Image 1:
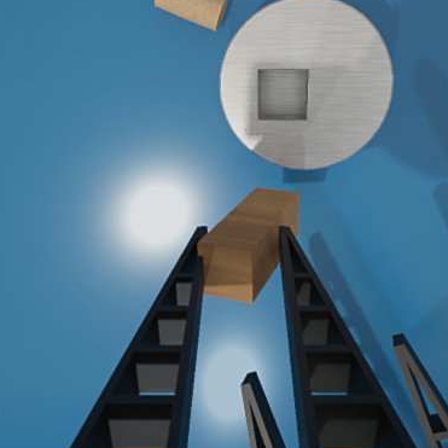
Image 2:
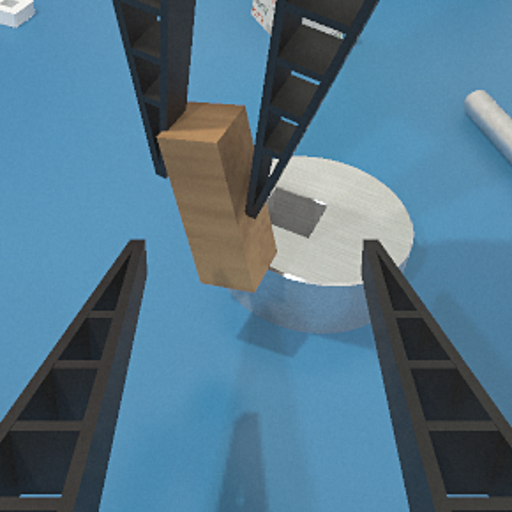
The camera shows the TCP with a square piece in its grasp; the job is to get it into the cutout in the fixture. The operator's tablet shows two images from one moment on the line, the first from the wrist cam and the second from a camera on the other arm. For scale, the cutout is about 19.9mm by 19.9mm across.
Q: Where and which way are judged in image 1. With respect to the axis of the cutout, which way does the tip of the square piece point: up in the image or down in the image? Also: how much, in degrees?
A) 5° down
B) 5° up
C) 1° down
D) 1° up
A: B
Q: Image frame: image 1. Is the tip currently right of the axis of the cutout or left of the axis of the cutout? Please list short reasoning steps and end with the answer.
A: Tip at (277, 210), cutout at (282, 95)
Gap along the axis ≈ 10.3 mm
Pushed straight in, it lands at (277, 203)
Its miss has a component of 3.2 px left
Scale that way ≈ 2.46 px/mm
Offset = 3.2 / 2.46 = 1.3 mm
Final answer: Left
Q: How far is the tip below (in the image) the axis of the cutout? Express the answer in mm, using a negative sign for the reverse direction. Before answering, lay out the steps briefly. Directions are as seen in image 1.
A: Tip at (277, 210), cutout at (282, 95)
Gap along the axis ≈ 10.3 mm
Pushed straight in, it lands at (277, 203)
Its miss has a component of 108.0 px down in the image
Scale that way ≈ 2.41 px/mm
Offset = 108.0 / 2.41 = 44.8 mm
Final answer: 44.8
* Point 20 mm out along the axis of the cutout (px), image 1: (282, 100)
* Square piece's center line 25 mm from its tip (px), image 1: (255, 236)
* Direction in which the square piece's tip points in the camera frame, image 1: [0.36, -0.30, 0.88]
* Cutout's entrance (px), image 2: (291, 211)
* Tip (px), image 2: (239, 267)
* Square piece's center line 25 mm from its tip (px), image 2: (222, 203)
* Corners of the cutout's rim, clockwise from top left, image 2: (276, 186), (327, 205), (308, 237), (255, 217)
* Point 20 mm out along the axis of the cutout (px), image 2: (300, 166)
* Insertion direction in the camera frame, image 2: [-0.12, 0.80, 0.59]
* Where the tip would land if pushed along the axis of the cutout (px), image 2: (236, 290)
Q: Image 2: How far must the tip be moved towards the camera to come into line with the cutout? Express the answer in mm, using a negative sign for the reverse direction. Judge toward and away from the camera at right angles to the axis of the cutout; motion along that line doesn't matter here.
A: -42.8
